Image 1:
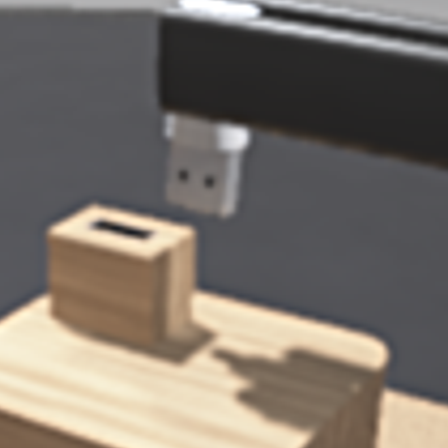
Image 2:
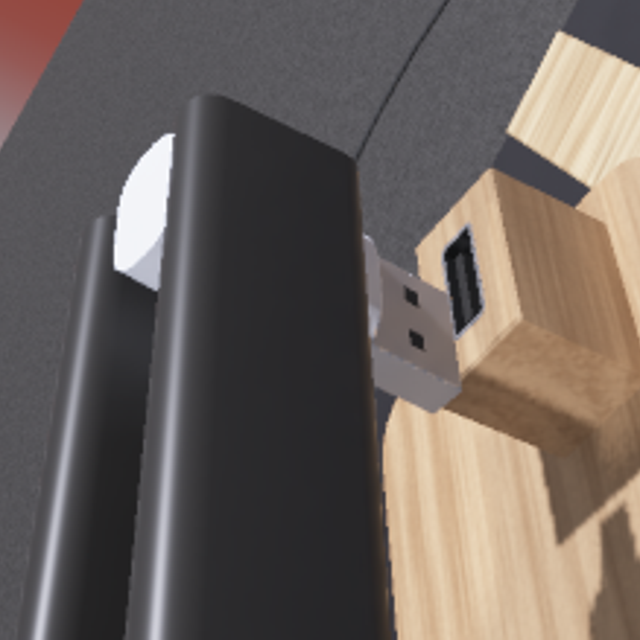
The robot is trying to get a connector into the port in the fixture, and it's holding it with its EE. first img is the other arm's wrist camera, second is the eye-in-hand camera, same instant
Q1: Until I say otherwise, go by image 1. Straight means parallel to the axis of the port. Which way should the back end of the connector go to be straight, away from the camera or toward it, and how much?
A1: Toward the camera, 4 degrees.

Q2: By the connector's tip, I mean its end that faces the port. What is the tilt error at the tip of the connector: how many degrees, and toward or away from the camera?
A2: 4° toward the camera

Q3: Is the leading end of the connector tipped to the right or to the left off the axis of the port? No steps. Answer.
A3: Left

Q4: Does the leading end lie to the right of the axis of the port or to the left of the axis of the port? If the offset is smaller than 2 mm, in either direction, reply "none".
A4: Right

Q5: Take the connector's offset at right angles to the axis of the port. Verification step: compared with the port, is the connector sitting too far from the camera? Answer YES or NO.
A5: NO
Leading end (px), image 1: (200, 207)
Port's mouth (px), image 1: (121, 229)
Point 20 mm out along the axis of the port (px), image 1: (122, 126)
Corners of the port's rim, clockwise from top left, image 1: (86, 227), (100, 219), (156, 232), (143, 241)
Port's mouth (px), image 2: (462, 279)
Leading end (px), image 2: (441, 353)
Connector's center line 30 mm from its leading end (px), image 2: (201, 228)
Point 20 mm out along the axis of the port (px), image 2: (314, 212)
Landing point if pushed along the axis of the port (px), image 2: (495, 376)
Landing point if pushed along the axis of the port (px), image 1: (198, 242)

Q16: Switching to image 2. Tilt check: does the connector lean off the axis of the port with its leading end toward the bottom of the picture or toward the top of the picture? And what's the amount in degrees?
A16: Down, 3 degrees

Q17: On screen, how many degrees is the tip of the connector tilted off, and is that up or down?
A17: 3°, down
